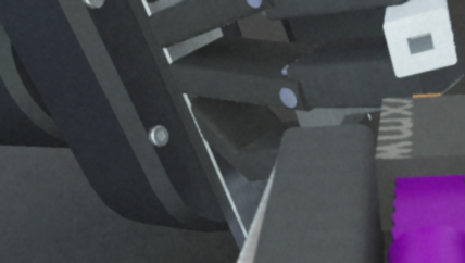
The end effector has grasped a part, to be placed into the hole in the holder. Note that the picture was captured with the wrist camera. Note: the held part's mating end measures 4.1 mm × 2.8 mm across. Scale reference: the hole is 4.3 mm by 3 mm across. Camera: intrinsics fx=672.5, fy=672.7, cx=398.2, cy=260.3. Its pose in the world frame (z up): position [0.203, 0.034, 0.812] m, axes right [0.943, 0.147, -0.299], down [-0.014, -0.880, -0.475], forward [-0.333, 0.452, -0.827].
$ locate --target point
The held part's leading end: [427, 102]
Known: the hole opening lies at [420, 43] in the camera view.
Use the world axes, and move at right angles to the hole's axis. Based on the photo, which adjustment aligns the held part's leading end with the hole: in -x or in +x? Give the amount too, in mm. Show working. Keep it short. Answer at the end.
Move right ≈ -0.7 mm, along [0.96, 0.15, -0.25]
Move away from the camera ≈ -3.6 mm, along [-0.14, -0.48, -0.86]
x: -0.7 × 0.96 + -3.6 × -0.14 = -0.2 mm
=> 0.2 mm -x
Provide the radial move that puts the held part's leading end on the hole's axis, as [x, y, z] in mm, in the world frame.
[-0.2, 1.6, 3.2]
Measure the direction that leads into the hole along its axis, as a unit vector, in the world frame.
[-0.25, 0.86, -0.44]
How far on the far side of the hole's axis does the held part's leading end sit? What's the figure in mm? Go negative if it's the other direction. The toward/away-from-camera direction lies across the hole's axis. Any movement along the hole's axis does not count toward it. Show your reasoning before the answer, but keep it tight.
Tip at [427, 102], hole at [420, 43]
Gap along the axis ≈ 19.1 mm
Pushed straight in, it lands at [425, 64]
Its miss has a component of 20.9 px away from the camera
Scale that way ≈ 5.89 px/mm
Offset = 20.9 / 5.89 = 3.5 mm
=> +3.5
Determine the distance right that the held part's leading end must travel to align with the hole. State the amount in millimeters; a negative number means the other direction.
-0.7
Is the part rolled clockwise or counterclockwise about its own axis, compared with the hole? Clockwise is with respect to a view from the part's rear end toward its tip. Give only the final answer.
Clockwise
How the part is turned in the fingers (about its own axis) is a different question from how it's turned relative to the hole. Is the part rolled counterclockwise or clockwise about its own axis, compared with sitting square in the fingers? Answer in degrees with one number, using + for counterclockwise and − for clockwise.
0
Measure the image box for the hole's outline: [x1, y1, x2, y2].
[406, 31, 434, 55]
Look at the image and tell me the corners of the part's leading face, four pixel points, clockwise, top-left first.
[412, 94], [440, 93], [441, 111], [413, 112]
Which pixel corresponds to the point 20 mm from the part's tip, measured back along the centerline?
[429, 159]
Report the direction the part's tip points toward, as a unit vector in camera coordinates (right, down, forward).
[0.02, -0.54, 0.84]
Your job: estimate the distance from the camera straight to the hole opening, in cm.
12.0 cm
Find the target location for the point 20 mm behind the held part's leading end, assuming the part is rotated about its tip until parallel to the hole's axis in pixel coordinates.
[429, 159]
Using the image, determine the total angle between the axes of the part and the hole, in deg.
0
